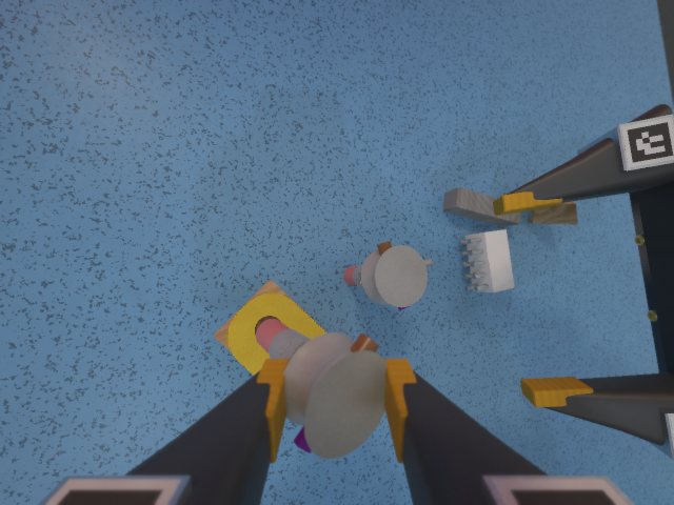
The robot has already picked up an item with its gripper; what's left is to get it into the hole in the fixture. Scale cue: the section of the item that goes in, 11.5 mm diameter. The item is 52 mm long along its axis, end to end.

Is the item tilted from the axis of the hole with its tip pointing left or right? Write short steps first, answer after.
Tip at (269, 332)
50 mm back along its center line: (347, 399)
If it were straight, that would be at (271, 345)
The difference has a component of 81.1 px right
At about 4.21 px/mm, that's 81.1 / 4.21 = 19.3 mm
Its rear end leans asin(19.3 / 50) = 23° that way, so its tip points left
Final answer: left

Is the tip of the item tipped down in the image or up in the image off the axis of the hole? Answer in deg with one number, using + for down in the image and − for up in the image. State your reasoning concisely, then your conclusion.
Tip at (269, 332)
50 mm back along its center line: (347, 399)
If it were straight, that would be at (271, 345)
The difference has a component of 63.5 px down in the image
At about 4.47 px/mm, that's 63.5 / 4.47 = 14.2 mm
Its rear end leans asin(14.2 / 50) = 16° that way, so its tip points up in the image
Final answer: -16

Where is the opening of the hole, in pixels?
(269, 329)

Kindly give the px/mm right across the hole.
2.2

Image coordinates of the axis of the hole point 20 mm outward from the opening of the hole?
(269, 332)

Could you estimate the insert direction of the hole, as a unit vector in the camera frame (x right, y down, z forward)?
[-0.23, 0.18, 0.95]

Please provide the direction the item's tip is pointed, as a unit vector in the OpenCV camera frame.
[-0.58, -0.13, 0.80]

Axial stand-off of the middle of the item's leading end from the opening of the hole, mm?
Hard to tell when looking along the axis: roughly 12 to 27 mm. A side view would help.

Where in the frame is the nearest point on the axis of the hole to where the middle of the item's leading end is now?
(269, 332)

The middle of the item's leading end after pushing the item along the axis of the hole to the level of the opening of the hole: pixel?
(269, 329)
